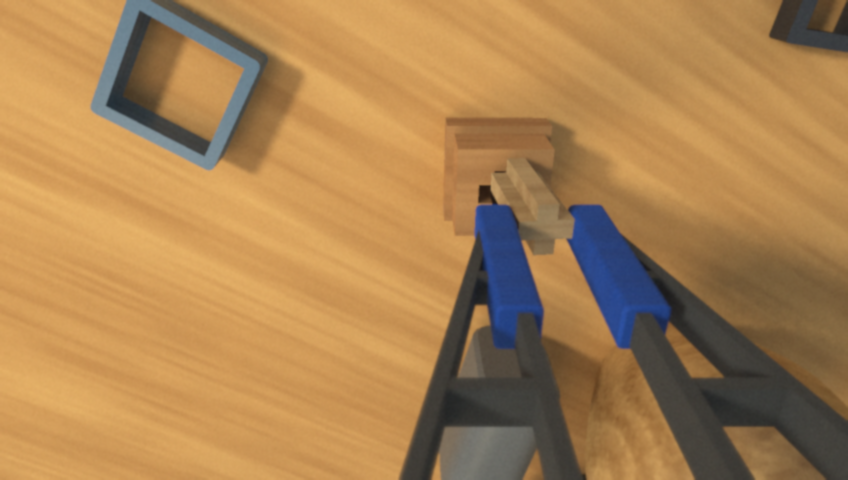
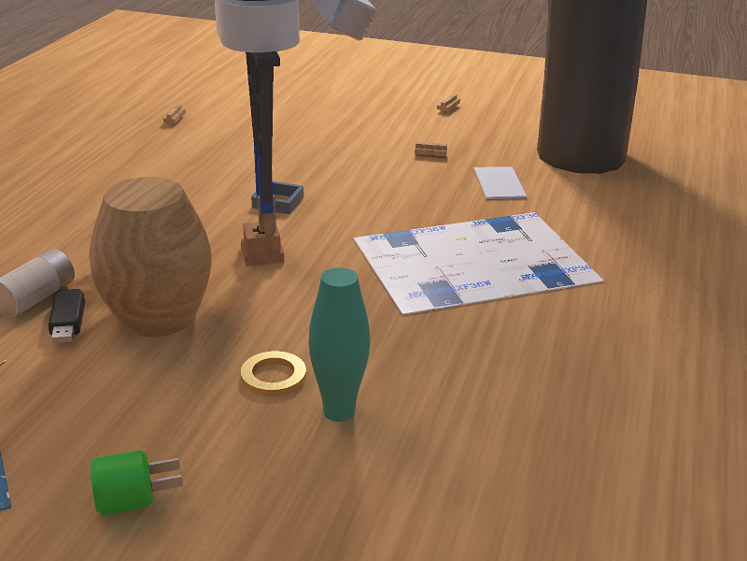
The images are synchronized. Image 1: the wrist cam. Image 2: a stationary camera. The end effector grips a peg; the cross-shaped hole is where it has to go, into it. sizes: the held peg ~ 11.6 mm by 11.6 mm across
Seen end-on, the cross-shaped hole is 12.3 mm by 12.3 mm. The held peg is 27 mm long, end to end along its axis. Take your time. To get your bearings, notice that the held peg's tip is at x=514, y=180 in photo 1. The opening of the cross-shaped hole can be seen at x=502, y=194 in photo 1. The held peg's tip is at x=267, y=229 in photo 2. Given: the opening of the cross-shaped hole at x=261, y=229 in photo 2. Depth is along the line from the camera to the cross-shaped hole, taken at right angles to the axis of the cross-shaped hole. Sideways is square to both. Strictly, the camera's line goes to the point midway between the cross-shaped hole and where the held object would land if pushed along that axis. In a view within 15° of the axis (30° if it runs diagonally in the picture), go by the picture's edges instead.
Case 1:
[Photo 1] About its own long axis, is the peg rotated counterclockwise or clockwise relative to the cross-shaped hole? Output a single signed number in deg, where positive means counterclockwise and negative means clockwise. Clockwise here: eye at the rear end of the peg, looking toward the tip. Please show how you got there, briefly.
Across its tip, its midline runs from x=491, y=181 to x=537, y=179
Matched to the cross-shaped hole, that would run from x=491, y=181 to x=537, y=179
So it's rolled about 0°
Answer: 0
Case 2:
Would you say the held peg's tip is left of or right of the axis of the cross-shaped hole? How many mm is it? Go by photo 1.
3.8 mm right
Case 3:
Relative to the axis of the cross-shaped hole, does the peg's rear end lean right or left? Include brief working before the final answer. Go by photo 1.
Tip at x=514, y=180
20 mm back along its center line: x=536, y=214
If it were straight, that would be at x=528, y=215
The difference has a component of 7.0 px right
At about 4.71 px/mm, that's 7.0 / 4.71 = 1.5 mm
Its rear end leans asin(1.5 / 20) = 4° that way, so its tip points left
Answer: right
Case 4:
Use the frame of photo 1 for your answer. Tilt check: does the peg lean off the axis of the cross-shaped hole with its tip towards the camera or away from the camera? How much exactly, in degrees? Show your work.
If it were straight, the peg would be seen about 24° from end-on
It's seen about 26° from end-on
Its rear end leans 26 - 24 = 2° away from the camera, so its tip points towards the camera
Answer: 2° towards
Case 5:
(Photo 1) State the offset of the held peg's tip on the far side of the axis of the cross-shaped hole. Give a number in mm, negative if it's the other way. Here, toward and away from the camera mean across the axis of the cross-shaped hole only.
-2.6
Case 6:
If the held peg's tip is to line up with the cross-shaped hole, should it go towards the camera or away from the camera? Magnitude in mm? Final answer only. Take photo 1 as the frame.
2.6 mm away
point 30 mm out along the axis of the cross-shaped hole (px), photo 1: x=523, y=251
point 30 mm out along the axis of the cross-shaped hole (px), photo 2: x=259, y=191
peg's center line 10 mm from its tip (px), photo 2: x=267, y=217
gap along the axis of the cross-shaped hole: 0.6 mm
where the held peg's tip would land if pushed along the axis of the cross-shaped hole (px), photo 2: x=267, y=230
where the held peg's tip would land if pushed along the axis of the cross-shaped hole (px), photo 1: x=513, y=179
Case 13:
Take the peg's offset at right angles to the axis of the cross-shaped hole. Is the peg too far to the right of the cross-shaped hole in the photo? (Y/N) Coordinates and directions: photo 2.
Y
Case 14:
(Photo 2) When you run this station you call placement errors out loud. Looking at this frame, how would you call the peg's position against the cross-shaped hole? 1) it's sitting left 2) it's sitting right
2
